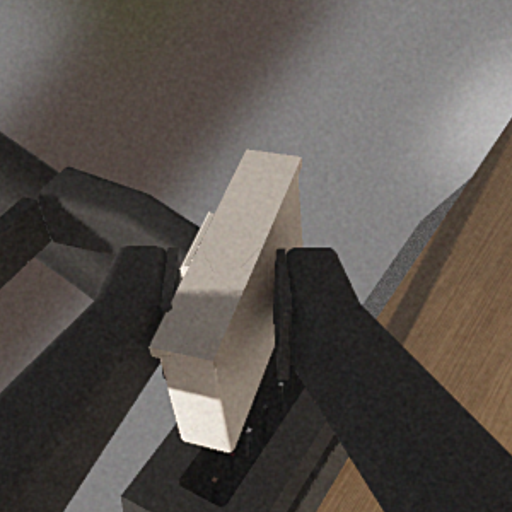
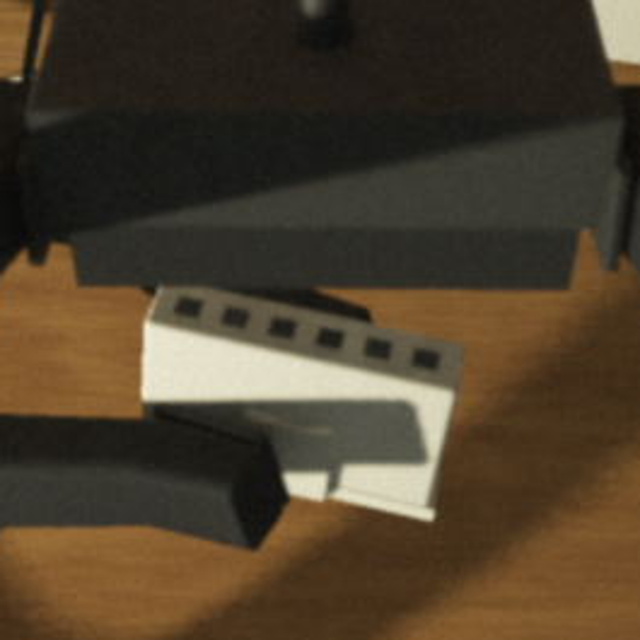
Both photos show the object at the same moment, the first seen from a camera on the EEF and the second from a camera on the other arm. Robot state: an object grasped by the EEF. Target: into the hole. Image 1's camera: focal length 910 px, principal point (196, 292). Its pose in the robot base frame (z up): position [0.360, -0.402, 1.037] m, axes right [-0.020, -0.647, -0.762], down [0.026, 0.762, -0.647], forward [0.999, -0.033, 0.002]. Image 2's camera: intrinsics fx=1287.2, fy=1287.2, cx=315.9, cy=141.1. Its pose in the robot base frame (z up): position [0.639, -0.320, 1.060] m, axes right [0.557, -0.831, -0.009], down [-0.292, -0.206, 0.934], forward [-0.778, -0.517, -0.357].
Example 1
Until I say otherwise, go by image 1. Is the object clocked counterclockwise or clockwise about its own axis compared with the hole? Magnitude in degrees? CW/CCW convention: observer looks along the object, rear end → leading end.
11 degrees counterclockwise
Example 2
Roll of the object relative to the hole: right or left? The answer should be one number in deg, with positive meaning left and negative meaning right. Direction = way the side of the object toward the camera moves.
-11
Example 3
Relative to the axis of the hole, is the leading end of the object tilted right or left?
Right
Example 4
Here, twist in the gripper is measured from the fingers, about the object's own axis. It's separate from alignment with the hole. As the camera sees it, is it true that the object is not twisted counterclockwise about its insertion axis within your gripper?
Yes
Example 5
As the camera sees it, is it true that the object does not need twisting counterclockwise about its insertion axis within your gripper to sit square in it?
No
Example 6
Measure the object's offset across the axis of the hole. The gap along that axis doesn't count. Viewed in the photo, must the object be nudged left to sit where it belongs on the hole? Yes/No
No
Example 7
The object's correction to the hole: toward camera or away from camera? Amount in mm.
Away from camera, 1.0 mm.
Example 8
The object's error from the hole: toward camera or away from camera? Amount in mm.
Toward camera, 1.0 mm.
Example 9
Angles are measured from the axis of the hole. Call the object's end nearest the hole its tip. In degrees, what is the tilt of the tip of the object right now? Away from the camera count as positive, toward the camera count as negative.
+3°
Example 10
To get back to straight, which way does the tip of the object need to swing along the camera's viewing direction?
Toward the camera
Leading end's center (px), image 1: (247, 347)
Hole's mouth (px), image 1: (257, 413)
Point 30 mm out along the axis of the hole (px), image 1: (263, 296)
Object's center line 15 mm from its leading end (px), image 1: (237, 287)
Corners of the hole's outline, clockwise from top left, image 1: (286, 331), (330, 350), (223, 509), (175, 484)
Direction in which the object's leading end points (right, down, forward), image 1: [0.13, 0.65, 0.75]
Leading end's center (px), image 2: (306, 332)
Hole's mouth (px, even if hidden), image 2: (323, 215)
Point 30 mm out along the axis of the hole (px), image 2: (322, 379)
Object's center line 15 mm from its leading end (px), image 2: (294, 413)
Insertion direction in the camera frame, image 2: [0.00, -0.75, -0.66]
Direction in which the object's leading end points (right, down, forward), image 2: [0.11, -0.79, -0.60]
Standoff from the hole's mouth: 18.9 mm
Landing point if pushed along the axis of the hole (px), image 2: (306, 224)
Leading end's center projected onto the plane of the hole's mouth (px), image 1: (244, 417)
